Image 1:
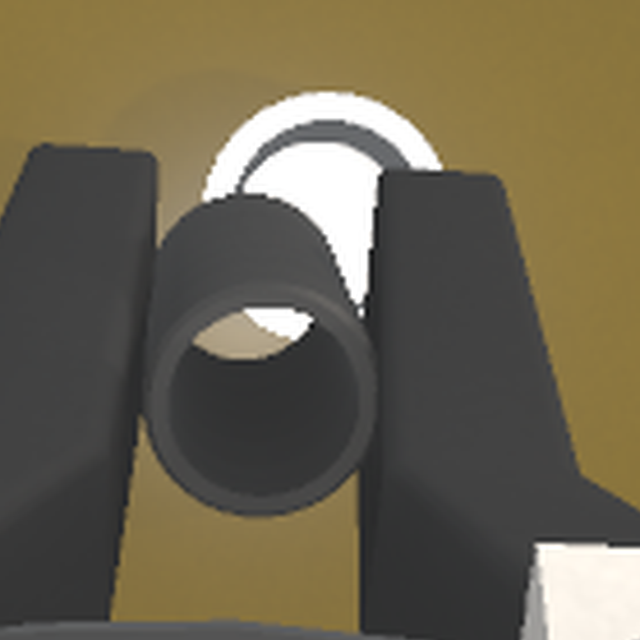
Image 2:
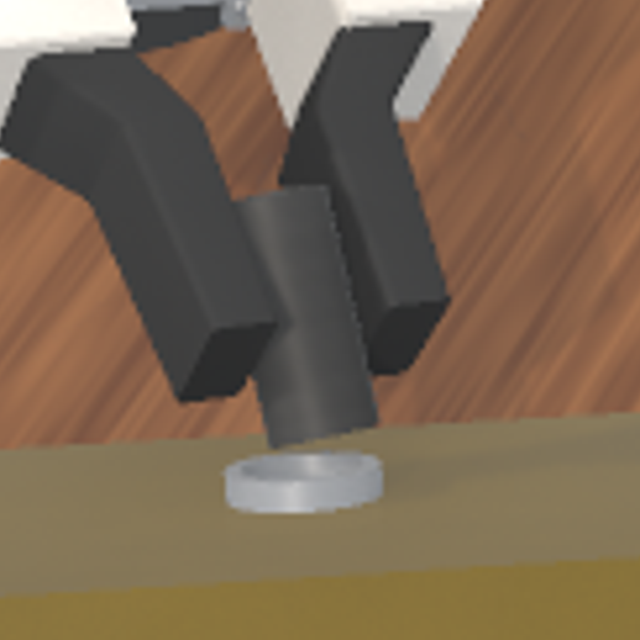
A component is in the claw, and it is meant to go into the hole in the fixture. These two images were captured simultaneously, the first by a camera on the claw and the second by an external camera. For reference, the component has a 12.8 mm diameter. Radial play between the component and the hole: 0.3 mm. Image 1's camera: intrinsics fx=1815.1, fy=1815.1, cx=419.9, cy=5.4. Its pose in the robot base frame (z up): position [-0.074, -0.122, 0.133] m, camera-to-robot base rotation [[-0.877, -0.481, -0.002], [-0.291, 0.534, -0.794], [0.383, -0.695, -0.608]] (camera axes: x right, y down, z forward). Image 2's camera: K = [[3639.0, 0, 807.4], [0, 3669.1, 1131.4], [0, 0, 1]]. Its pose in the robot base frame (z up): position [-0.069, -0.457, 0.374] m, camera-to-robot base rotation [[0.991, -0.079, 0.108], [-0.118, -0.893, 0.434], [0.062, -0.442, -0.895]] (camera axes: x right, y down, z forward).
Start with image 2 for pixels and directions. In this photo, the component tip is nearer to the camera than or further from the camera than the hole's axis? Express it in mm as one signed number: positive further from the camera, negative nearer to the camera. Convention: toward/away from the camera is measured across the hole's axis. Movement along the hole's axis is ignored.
6.8
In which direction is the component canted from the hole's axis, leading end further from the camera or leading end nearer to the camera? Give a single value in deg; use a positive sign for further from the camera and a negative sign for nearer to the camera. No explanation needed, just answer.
-10.7
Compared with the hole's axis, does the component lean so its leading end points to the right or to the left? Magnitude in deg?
8.7 degrees right
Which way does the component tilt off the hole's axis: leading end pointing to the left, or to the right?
right
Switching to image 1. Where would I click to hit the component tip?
(245, 285)
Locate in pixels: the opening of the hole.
(328, 216)
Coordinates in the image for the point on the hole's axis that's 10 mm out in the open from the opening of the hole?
(334, 210)
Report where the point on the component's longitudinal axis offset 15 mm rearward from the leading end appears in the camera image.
(254, 344)
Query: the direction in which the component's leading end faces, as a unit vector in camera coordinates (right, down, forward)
[-0.13, -0.08, 0.99]
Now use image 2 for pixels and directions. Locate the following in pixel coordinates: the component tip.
(325, 438)
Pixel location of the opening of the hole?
(302, 466)
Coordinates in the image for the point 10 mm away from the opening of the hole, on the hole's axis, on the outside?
(294, 374)
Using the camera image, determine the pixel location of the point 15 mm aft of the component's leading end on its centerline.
(293, 302)
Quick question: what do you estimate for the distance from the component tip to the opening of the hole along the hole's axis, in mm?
1.7
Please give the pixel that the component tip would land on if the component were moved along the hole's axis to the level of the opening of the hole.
(327, 453)
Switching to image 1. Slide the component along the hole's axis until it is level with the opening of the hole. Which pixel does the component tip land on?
(245, 285)
